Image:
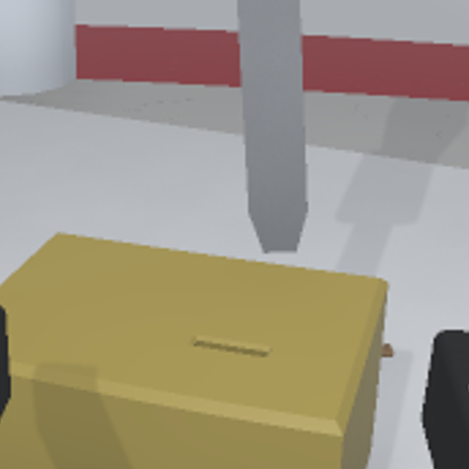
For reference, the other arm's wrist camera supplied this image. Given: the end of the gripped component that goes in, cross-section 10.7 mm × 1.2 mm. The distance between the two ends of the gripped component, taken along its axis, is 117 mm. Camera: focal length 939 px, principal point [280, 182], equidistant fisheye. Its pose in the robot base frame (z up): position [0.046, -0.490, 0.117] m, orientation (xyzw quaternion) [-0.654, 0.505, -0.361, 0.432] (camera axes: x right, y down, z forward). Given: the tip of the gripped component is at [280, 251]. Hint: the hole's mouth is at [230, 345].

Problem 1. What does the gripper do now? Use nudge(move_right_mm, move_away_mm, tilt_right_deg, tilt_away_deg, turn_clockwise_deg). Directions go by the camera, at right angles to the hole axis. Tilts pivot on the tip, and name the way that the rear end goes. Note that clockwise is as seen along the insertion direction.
nudge(-7.9, -30.9, 4, -3, 12)
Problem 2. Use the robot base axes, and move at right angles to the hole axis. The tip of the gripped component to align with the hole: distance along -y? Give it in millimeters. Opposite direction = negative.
-0.4
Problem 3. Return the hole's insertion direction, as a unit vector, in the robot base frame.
[0.00, 0.00, -1.00]
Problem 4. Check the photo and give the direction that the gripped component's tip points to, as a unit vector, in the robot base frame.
[-0.04, -0.09, -1.00]
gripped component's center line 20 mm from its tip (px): [275, 148]
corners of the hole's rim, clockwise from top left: [197, 336], [268, 348], [264, 354], [193, 343]
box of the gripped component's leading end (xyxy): [263, 250, 296, 253]
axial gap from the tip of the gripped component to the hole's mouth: 1.7 mm
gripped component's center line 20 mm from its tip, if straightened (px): [284, 150]
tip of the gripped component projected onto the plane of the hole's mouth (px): [279, 260]
